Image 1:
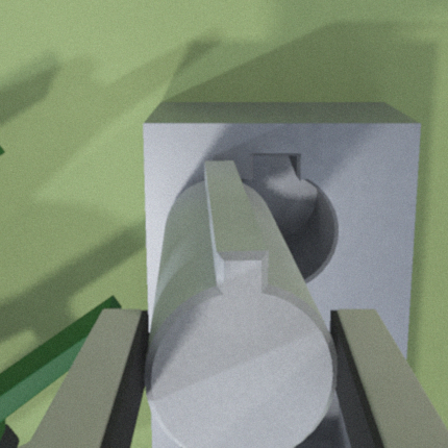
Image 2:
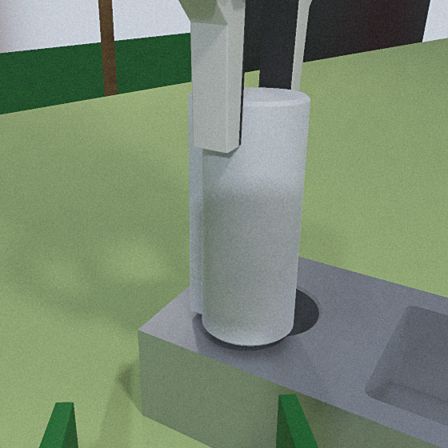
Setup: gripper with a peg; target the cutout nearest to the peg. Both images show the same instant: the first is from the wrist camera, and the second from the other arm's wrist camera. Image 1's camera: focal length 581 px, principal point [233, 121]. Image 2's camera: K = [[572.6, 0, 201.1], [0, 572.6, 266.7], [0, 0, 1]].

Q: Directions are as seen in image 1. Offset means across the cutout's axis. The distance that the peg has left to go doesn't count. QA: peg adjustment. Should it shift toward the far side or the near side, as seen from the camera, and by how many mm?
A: Far side, 2 mm
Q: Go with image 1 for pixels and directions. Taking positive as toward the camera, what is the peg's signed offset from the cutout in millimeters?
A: +2 mm
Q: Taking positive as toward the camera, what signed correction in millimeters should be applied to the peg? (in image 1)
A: -2 mm
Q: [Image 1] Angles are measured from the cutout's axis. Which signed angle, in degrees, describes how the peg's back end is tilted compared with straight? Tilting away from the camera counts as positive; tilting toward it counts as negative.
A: -3°
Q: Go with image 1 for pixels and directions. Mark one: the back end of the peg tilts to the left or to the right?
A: right
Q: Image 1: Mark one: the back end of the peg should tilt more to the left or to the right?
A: left
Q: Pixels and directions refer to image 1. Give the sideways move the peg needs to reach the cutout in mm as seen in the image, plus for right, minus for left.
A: +17 mm
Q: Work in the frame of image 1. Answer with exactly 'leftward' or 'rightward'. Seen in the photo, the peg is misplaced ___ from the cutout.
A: leftward
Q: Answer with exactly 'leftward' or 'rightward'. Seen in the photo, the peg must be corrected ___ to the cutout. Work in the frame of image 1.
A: rightward
